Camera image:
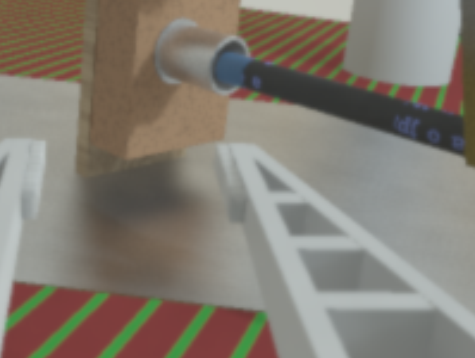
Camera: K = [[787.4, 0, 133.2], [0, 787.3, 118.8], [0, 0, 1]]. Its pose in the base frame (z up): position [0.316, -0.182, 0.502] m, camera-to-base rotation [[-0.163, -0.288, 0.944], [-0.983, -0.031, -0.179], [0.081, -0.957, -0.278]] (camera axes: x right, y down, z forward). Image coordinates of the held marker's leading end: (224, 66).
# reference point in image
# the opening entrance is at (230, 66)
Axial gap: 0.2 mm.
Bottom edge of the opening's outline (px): (222, 90)
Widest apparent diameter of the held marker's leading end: 25 px
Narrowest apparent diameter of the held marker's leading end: 16 px
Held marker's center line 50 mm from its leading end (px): (341, 100)
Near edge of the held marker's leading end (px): (216, 64)
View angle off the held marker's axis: 50°
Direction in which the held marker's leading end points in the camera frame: [-0.65, -0.26, 0.71]
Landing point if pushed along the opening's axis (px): (224, 66)
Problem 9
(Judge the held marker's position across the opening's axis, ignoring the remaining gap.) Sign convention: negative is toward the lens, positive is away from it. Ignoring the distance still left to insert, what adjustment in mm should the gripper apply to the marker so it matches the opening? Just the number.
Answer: 3.0
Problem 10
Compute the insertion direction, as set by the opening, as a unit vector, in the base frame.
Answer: [0.85, 0.52, 0.00]
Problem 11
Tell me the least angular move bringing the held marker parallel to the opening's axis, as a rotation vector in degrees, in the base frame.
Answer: [0, 0, 0]
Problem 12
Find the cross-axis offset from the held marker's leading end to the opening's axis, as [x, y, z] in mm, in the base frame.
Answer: [1.6, -2.7, -0.1]
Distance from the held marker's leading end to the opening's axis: 3.1 mm
